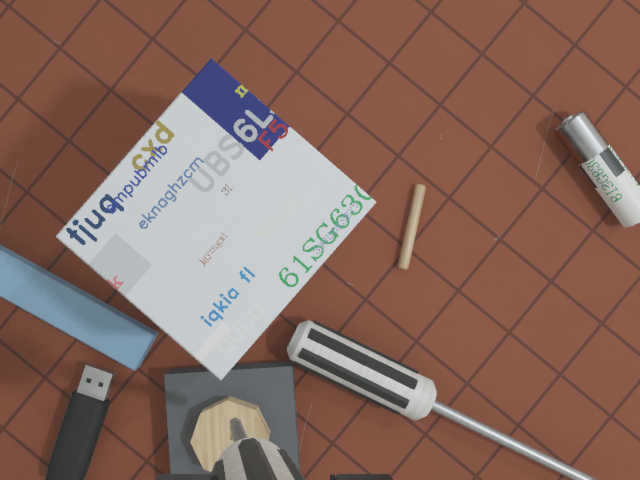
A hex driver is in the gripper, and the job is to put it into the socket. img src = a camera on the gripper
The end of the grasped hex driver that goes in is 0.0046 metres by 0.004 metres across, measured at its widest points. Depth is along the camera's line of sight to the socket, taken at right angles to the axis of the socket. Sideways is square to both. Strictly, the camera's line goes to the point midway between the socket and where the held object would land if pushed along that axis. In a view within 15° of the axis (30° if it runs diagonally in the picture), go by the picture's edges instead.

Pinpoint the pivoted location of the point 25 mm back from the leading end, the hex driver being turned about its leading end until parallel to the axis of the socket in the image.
(225, 444)
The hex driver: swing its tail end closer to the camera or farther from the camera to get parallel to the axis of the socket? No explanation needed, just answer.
farther
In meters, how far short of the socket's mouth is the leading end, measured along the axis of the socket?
0.0249 m
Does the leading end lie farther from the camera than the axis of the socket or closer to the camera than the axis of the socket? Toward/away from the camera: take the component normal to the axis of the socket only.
closer
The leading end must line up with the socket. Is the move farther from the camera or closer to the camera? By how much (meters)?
0.0119 m farther
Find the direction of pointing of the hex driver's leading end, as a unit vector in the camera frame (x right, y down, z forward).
[-0.17, 0.12, 0.98]
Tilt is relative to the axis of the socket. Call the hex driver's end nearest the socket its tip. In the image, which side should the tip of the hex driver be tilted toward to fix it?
Right
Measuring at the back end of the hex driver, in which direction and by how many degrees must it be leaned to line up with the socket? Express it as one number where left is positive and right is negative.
+6°
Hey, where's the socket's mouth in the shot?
(235, 435)
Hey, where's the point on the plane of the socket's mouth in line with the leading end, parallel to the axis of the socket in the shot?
(243, 406)
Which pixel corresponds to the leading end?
(235, 423)
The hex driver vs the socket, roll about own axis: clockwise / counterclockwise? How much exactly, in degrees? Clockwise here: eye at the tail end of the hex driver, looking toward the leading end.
4 deg clockwise
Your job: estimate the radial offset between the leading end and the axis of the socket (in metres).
0.0121
